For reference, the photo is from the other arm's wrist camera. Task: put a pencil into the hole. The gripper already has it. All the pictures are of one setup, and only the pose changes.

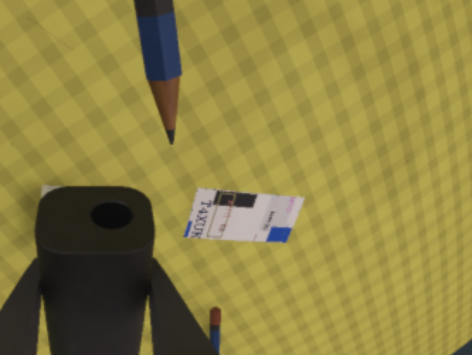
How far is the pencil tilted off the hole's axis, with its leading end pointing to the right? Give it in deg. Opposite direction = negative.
10.9
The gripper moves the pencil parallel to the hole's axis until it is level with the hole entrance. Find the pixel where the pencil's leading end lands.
(162,223)

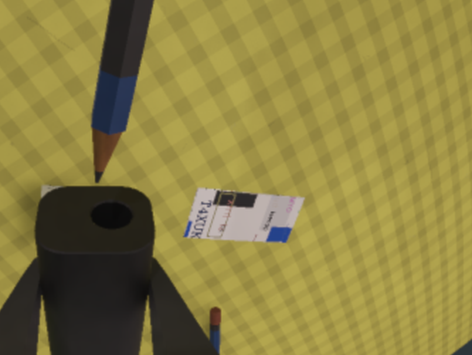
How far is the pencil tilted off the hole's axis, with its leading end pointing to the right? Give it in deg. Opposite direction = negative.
-8.2
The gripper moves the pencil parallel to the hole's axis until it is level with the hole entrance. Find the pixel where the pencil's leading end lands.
(96,224)

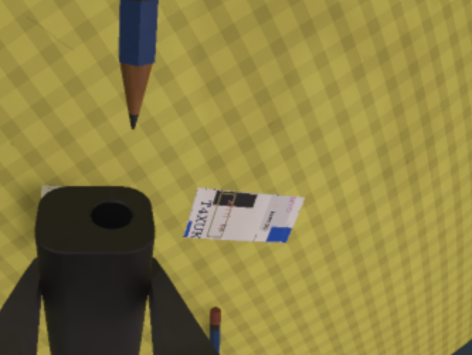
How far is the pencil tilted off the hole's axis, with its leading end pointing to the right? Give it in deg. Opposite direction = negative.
-0.1
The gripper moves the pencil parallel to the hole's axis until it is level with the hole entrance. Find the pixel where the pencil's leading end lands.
(128,215)

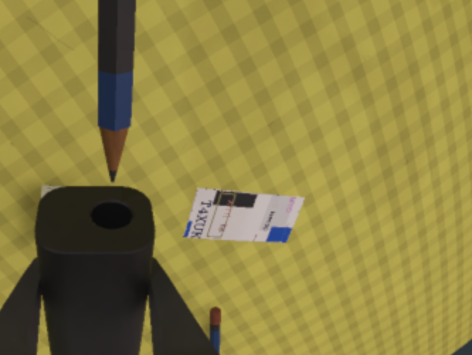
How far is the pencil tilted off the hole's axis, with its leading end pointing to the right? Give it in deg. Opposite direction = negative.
0.0
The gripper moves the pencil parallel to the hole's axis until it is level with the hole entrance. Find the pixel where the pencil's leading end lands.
(111,213)
